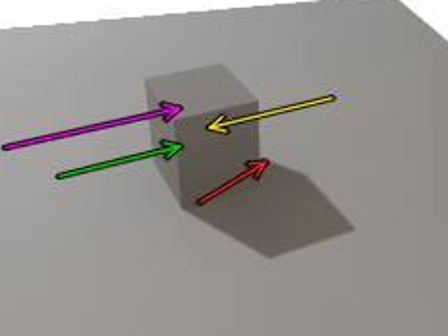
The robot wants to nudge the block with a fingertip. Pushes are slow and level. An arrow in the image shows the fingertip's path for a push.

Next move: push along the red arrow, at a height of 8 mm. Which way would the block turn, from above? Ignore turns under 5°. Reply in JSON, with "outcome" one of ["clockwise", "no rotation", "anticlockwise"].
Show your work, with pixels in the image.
The push goes from (199, 202) to (265, 162).
In the image, it goes mostly right.
The center of mass is at (202, 133). Projected to the push's height, it's at (204, 154).
The push's line passes below the center of mass.
Pushing right, below the center of mass, turns it counterclockwise.
Answer: {"outcome": "anticlockwise"}
